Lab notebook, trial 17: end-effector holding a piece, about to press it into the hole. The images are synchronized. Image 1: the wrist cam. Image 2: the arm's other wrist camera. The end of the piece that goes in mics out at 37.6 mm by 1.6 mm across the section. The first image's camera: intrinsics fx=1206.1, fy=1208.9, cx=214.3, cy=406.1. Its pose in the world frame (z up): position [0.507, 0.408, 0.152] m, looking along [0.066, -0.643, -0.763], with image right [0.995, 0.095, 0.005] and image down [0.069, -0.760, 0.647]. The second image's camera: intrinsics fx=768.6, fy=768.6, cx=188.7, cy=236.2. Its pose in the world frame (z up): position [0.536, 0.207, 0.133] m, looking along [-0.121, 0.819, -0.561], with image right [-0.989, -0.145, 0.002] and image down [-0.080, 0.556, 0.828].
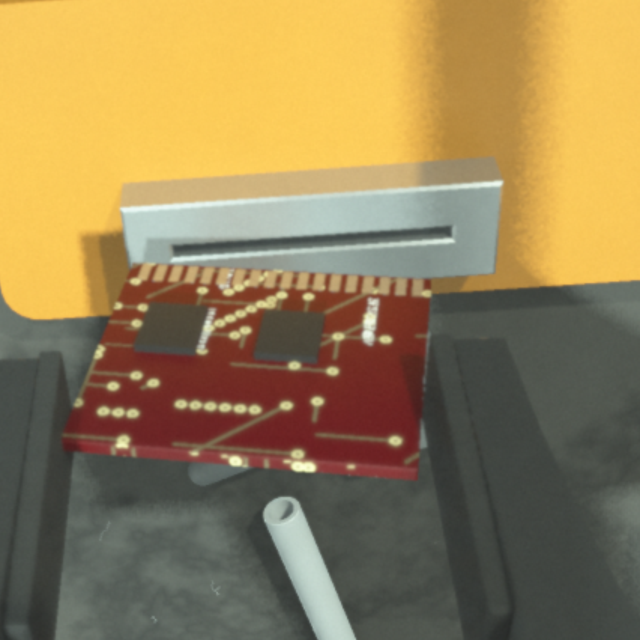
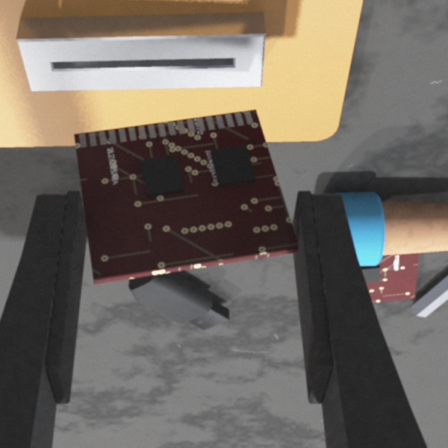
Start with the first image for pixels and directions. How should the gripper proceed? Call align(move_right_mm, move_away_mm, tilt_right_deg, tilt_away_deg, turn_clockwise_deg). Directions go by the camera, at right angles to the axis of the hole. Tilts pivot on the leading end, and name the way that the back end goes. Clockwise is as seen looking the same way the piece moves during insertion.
align(4.6, 4.3, 10, 1, -2)
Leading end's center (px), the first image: [279, 275]
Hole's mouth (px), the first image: [311, 243]
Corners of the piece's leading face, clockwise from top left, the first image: [133, 261], [431, 278], [430, 289], [134, 272]
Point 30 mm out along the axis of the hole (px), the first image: [328, 383]
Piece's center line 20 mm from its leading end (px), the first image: [255, 373]
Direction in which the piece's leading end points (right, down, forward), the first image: [0.17, -0.64, 0.75]
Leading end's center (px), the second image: [166, 123]
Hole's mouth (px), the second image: [143, 64]
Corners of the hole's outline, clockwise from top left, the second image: [52, 63], [233, 59], [233, 66], [53, 70]
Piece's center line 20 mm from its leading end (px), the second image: [183, 201]
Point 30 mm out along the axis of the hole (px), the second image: [138, 177]
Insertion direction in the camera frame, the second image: [0.00, -0.83, 0.56]
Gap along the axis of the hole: 12.9 mm
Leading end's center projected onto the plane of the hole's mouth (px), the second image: [166, 78]
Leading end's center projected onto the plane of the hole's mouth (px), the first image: [275, 220]
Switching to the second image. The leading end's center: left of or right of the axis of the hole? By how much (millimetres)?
5.1 mm right
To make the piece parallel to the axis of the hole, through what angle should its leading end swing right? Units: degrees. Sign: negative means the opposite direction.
10.3
